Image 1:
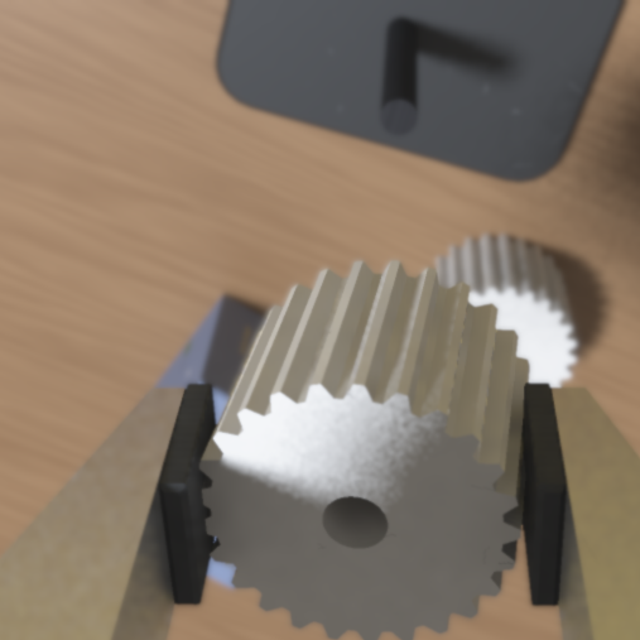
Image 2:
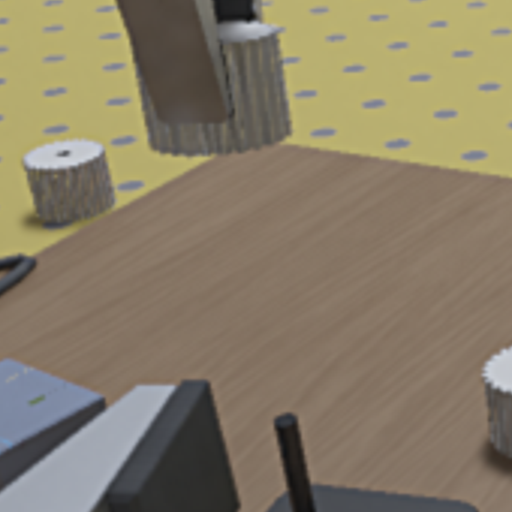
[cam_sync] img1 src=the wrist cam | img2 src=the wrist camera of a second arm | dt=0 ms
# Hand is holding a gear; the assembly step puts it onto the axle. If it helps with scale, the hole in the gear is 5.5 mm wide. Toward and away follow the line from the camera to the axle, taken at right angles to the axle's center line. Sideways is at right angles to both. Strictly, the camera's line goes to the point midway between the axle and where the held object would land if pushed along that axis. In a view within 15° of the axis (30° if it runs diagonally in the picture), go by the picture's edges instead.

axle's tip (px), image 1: (398, 117)
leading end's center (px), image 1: (390, 385)
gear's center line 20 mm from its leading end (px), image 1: (356, 515)
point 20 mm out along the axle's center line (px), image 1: (396, 175)
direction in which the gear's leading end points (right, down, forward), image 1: [0.15, -0.52, 0.84]
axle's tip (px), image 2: (285, 419)
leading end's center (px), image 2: (222, 139)
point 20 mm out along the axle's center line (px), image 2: (269, 341)
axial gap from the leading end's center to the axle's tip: 67.1 mm
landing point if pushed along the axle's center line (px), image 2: (279, 420)
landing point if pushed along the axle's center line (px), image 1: (399, 126)
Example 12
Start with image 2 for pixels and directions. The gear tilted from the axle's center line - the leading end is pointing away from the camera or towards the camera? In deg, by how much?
towards, 6.7°
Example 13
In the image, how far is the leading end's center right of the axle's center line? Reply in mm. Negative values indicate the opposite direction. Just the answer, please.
-1.3
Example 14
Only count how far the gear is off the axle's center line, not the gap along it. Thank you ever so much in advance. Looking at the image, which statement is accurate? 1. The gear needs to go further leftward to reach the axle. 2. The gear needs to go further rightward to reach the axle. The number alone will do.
2
